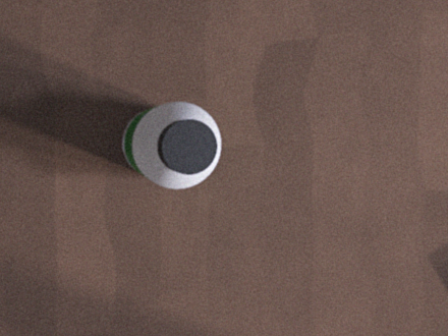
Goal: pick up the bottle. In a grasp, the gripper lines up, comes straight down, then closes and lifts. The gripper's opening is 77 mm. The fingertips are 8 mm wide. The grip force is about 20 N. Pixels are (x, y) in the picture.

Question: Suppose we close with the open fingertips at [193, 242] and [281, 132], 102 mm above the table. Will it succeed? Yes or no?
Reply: No
